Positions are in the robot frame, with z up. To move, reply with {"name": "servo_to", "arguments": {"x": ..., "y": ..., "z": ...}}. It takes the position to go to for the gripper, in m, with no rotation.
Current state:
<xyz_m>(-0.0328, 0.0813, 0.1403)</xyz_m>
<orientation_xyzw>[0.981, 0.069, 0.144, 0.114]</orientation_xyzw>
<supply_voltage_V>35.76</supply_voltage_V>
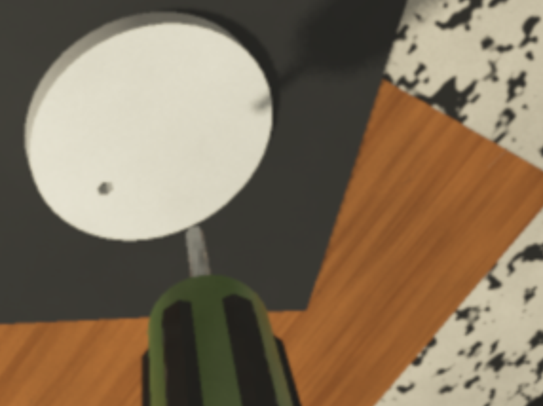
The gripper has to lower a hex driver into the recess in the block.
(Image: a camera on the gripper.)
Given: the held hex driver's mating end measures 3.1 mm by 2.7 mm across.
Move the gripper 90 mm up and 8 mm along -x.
{"name": "servo_to", "arguments": {"x": -0.0408, "y": 0.0813, "z": 0.2303}}
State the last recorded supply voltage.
35.76 V
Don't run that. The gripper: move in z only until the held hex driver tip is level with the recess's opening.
{"name": "servo_to", "arguments": {"x": -0.0328, "y": 0.0813, "z": 0.1037}}
